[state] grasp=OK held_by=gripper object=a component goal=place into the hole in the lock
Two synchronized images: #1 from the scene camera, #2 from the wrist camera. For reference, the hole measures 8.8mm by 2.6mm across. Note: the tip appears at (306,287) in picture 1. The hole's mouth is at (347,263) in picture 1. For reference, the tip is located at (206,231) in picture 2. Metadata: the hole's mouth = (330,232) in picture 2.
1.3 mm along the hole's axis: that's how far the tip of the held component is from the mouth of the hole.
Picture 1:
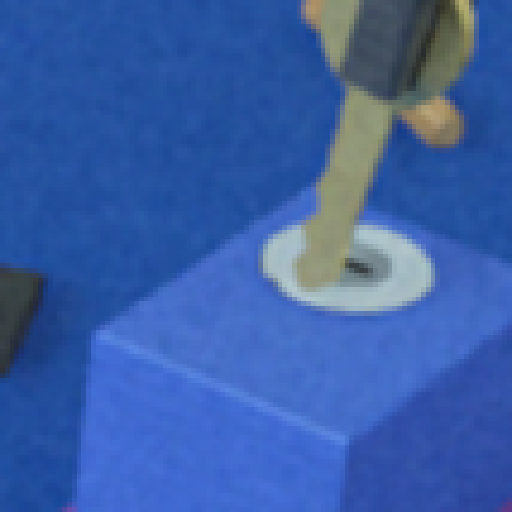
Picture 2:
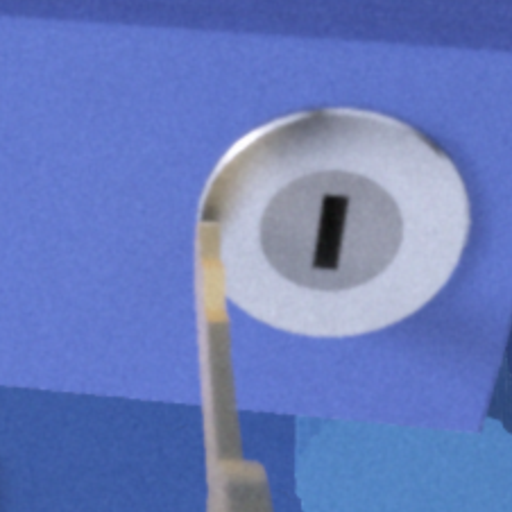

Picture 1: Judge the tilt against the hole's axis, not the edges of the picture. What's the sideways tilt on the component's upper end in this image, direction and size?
Right, 10°
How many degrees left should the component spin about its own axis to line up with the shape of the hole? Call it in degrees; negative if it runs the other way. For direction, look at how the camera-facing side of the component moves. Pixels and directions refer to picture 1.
0
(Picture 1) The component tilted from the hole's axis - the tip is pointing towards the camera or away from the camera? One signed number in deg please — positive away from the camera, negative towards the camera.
-3
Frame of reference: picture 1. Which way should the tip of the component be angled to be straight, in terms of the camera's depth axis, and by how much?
Away from the camera, 3°
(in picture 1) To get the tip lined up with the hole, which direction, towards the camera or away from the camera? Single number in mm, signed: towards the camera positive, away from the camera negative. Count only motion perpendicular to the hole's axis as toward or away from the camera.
-11.0
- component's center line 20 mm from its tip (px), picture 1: (345,175)
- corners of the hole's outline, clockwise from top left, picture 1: (318,256), (327,250), (375,270), (366,276)
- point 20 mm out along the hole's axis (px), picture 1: (363,151)
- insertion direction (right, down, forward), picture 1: [-0.01, 0.82, 0.58]
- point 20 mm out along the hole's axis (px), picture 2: (333,355)
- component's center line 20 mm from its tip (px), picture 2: (217,376)
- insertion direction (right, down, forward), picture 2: [0.14, -0.61, 0.78]
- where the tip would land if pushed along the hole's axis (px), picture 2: (206,224)
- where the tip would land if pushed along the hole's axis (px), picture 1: (305,294)
